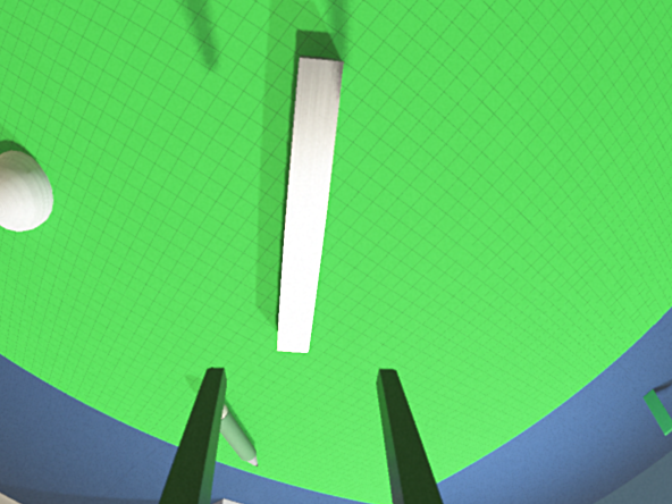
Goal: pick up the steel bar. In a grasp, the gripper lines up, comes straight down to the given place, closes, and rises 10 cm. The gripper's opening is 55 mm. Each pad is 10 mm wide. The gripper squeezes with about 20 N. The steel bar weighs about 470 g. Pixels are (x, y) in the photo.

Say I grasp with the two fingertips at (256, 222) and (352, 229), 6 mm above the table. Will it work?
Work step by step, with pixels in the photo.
Way in: clear.
The fingers overlap it by 9 mm from their tips.
Width at the pads: 19 mm
Once gripped, the pads press on it head-on.
Weight: about 470 g
Center of mass: (304, 227), 0 mm horizontally from the middle of where it's gripped
The pads can hold that.
Answer: Yes
